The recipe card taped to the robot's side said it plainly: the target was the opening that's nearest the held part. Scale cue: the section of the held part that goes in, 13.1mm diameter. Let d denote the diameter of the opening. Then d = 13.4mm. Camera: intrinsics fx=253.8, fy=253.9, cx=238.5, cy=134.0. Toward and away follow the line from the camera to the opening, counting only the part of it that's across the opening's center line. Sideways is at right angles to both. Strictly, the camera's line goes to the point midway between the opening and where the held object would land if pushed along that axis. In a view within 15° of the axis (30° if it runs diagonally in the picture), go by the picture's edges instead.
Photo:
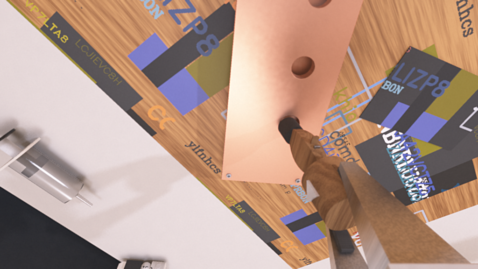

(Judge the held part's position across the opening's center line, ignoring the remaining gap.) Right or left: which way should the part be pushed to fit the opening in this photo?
It should be pushed to the right.
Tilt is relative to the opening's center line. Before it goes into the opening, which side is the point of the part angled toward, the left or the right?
It's angled toward the left.
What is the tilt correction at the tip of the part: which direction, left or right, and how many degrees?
Right, 12°
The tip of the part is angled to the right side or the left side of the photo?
It is angled to the left side.
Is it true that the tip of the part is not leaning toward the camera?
No
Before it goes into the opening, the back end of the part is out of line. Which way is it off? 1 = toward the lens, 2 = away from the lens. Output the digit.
2
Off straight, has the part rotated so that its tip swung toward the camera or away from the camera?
Toward the camera
